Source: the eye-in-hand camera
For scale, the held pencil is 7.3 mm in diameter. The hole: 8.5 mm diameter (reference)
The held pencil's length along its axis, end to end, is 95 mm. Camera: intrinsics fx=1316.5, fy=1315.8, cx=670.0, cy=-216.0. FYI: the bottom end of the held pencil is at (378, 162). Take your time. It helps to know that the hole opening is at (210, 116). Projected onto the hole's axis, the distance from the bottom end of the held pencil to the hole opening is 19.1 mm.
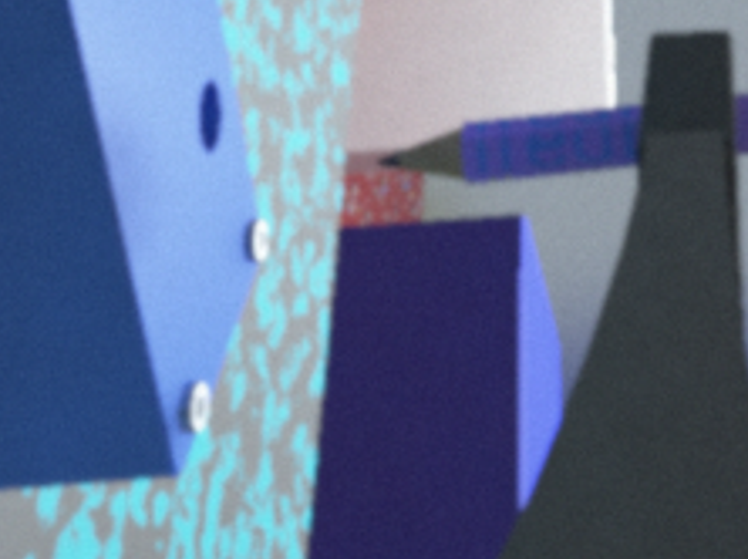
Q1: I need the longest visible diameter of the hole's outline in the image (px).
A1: 74 px

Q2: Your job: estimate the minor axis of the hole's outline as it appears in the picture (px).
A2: 23 px

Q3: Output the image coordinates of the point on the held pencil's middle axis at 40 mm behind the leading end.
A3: (713, 127)

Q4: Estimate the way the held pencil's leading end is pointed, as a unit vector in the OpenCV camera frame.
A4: [-0.99, 0.09, -0.06]

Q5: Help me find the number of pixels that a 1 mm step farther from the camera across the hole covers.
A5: 2.7

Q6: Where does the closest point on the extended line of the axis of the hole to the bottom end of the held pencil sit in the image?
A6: (373, 104)

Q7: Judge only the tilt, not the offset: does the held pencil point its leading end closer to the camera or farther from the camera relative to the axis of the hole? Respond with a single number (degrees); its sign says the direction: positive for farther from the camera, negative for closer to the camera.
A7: -1

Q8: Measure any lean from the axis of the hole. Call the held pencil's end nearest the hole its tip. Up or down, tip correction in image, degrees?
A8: Up 2°

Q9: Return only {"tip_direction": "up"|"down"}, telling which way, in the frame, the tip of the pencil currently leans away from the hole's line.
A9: {"tip_direction": "down"}

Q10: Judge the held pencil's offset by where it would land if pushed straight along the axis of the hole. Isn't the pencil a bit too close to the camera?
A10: No

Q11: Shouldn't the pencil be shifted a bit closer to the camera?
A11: Yes
